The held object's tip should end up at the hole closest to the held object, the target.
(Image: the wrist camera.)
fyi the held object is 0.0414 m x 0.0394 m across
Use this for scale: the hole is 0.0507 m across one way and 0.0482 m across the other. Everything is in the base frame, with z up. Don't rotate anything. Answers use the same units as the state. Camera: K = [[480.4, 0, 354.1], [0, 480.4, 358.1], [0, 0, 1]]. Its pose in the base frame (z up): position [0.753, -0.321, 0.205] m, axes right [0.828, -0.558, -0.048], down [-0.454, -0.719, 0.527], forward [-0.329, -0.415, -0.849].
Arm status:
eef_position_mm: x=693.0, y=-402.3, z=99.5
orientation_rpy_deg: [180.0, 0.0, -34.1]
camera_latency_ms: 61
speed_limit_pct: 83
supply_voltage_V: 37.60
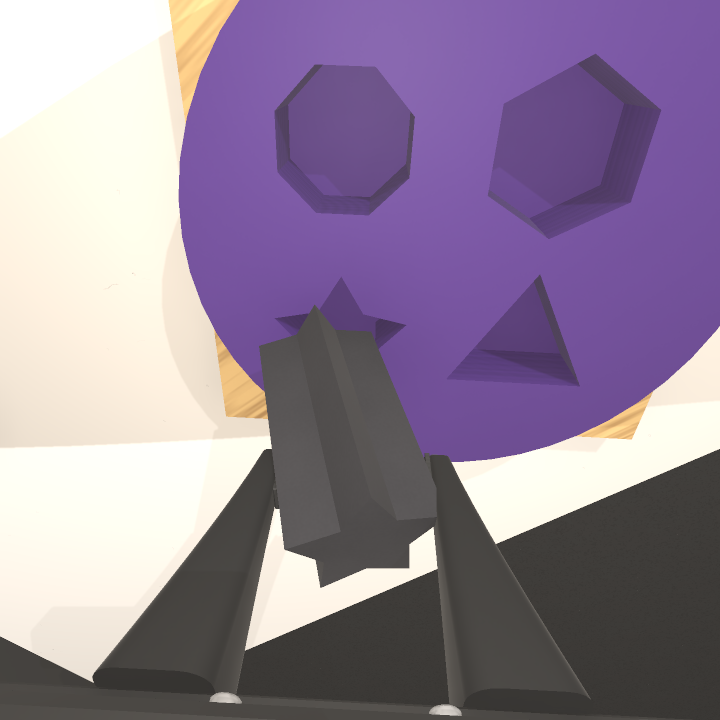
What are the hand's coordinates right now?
x=693.0, y=-402.3, z=99.5

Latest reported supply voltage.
37.60 V
